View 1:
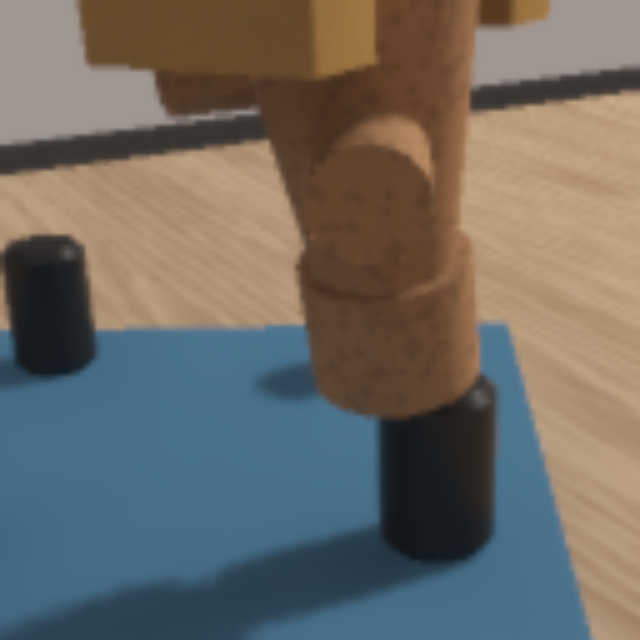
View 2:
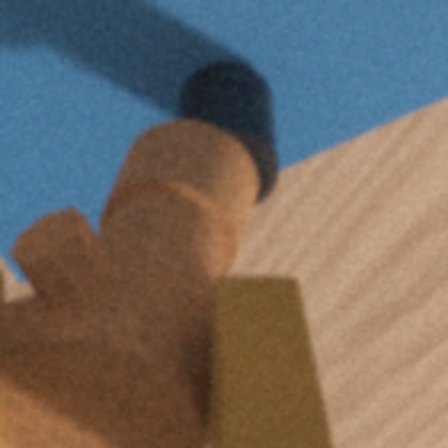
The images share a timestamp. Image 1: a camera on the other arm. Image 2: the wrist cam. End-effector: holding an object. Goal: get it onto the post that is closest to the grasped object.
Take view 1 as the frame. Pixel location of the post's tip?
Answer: (437, 379)
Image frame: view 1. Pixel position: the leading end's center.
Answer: (397, 369)
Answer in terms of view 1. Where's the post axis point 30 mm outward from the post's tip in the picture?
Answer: (438, 96)
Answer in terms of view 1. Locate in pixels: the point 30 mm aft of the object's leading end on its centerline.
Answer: (364, 96)
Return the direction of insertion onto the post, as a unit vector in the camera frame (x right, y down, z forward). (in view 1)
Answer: [0.04, 0.90, 0.43]
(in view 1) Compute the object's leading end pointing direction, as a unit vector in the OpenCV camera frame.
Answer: [0.14, 0.79, 0.60]
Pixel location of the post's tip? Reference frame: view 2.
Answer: (229, 179)
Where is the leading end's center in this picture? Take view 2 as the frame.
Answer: (191, 176)
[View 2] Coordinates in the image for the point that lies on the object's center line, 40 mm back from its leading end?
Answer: (112, 381)
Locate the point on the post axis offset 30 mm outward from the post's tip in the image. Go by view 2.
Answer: (237, 325)
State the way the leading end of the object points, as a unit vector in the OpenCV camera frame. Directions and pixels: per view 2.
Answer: [0.26, -0.65, 0.72]
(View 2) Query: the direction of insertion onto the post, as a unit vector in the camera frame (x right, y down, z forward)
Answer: [0.03, -0.65, 0.76]
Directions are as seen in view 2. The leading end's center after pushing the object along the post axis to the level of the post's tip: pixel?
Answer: (190, 164)
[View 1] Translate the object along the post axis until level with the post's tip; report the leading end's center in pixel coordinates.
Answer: (397, 392)
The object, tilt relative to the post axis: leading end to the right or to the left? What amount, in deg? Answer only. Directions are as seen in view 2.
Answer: right, 13°
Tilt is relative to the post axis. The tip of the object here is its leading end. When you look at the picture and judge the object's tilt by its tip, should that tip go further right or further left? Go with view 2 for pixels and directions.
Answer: The tip should go further left.
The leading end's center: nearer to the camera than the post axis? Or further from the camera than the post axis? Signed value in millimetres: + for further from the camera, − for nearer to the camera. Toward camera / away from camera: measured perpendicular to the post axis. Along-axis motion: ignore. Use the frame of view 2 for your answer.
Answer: -2.5
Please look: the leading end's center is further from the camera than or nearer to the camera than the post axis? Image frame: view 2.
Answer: nearer
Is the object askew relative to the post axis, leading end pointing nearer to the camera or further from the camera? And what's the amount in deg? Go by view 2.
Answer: 0°
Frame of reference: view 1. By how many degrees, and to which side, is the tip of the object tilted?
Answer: 5° to the right
